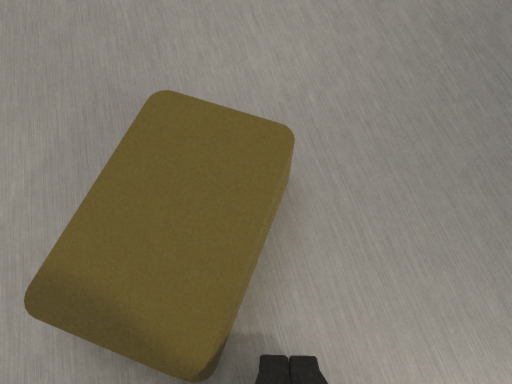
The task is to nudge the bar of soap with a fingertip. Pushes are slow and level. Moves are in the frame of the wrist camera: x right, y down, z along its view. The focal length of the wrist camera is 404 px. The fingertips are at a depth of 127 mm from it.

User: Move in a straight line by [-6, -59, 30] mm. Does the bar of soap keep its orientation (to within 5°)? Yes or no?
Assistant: No

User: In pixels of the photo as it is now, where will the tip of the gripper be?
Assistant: [265, 189]

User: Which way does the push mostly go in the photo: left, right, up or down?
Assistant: up

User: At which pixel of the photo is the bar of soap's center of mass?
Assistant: [179, 224]

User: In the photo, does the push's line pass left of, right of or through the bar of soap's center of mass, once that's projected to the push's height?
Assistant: Right of it

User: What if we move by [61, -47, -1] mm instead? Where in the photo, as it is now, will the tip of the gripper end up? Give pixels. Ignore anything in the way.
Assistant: [483, 227]

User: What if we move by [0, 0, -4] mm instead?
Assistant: [288, 381]

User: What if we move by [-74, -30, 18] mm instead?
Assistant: [76, 268]

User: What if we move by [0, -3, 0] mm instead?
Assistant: [287, 365]
